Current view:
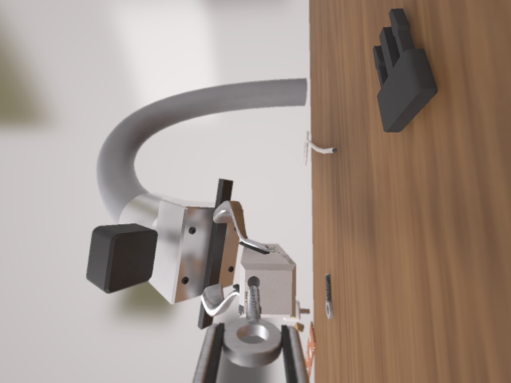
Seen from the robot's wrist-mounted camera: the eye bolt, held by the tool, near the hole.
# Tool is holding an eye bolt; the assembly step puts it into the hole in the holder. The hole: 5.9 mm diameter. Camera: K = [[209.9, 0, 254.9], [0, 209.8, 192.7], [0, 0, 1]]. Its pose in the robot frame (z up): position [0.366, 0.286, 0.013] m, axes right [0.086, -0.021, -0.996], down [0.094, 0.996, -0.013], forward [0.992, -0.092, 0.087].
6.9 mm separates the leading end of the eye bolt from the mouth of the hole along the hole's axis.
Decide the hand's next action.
Move the eye bolt 1.4 mm toward the viewer. Then slide it straight in.
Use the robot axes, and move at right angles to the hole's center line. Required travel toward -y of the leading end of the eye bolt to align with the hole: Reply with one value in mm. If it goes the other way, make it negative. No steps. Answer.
1.5
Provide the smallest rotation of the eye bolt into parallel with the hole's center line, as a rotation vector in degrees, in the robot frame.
[0, -2, 2]
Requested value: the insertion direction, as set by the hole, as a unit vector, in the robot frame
[0.99, 0.00, 0.11]
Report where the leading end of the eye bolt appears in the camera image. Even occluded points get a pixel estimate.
(253, 291)
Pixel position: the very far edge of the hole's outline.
(254, 289)
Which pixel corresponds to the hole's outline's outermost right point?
(260, 282)
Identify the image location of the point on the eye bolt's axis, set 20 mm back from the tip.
(253, 315)
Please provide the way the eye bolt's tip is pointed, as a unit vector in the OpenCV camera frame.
[0.00, 0.06, 1.00]
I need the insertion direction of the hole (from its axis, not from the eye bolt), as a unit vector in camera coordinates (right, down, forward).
[-0.02, 0.09, 1.00]
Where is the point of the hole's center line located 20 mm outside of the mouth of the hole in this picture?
(254, 300)
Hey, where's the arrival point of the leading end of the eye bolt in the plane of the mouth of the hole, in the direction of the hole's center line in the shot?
(253, 285)
